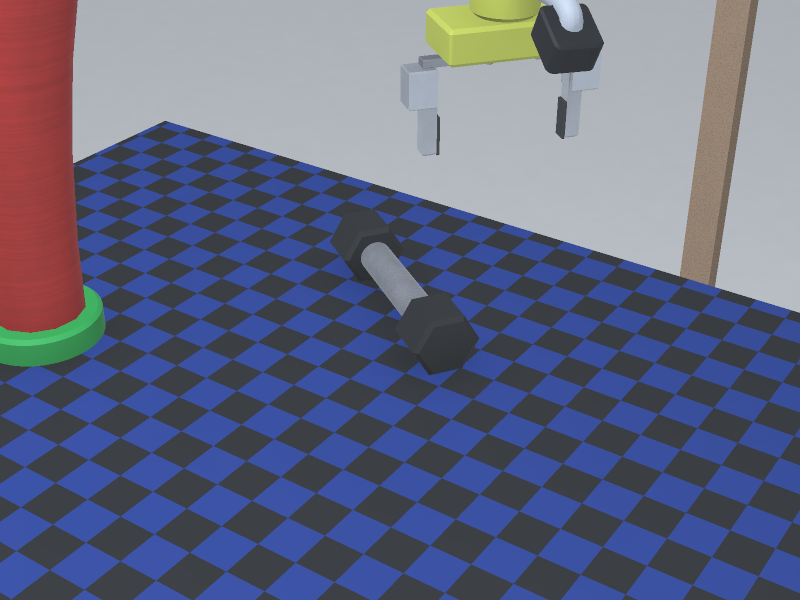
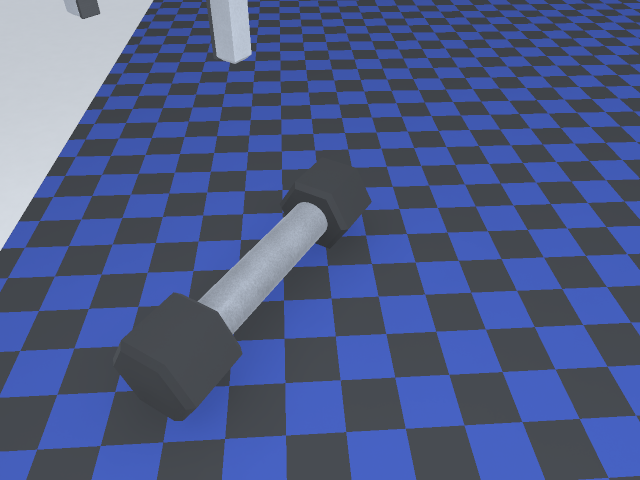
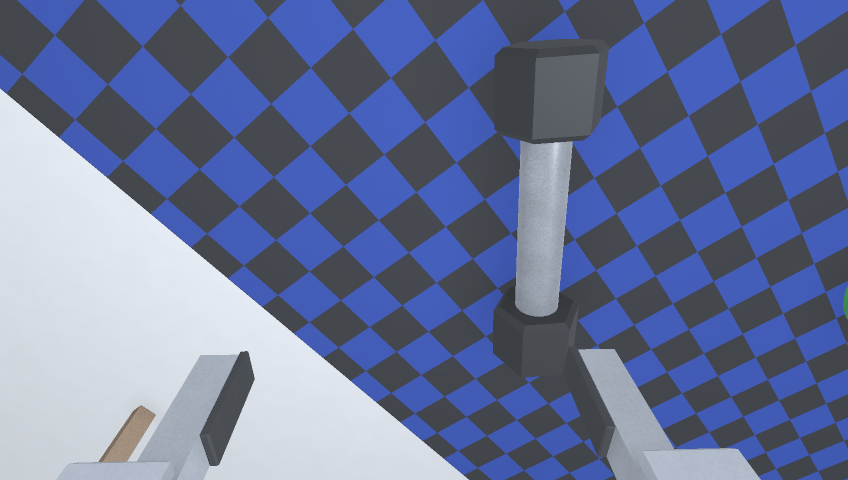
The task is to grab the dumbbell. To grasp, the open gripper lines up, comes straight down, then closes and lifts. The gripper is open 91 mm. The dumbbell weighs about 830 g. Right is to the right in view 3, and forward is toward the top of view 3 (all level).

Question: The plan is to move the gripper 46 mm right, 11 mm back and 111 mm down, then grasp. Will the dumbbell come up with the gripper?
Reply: Yes
